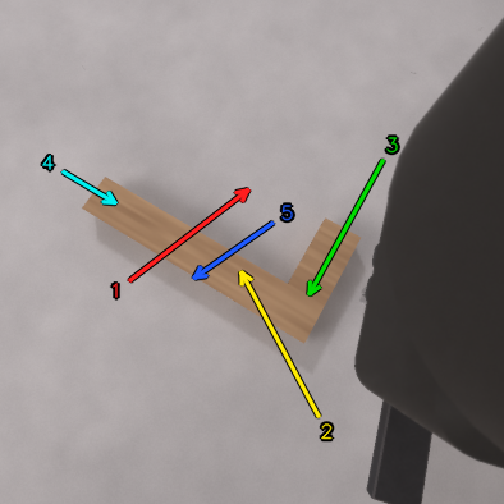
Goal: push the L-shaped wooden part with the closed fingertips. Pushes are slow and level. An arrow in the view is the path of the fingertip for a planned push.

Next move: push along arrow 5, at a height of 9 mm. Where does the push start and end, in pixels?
From (272, 223) to (194, 277)

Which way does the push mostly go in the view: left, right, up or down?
left

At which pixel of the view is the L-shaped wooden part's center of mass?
(228, 258)

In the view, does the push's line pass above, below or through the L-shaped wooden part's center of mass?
Through it

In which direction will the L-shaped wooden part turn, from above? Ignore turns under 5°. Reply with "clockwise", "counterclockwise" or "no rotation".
no rotation
